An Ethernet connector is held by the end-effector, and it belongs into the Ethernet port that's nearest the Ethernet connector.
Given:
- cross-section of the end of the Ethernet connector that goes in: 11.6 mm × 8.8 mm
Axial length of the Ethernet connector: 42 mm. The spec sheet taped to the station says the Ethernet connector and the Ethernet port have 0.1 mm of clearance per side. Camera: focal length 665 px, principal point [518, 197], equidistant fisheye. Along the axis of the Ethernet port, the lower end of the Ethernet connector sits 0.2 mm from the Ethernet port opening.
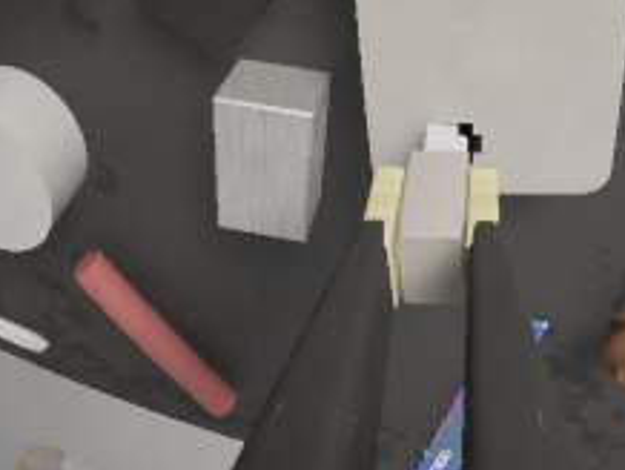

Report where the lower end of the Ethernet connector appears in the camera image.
[443, 145]
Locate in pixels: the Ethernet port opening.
[458, 144]
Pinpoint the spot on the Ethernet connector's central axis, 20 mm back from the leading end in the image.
[438, 198]
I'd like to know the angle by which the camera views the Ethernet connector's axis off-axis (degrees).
34
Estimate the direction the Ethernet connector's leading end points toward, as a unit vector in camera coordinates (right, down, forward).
[-0.04, -0.62, 0.78]
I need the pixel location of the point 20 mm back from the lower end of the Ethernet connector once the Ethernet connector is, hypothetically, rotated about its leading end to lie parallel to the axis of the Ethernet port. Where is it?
[437, 197]
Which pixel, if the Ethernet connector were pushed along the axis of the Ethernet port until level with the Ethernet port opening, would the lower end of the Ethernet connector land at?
[443, 144]
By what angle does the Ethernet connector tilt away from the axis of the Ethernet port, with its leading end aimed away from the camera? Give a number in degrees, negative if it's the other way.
-1
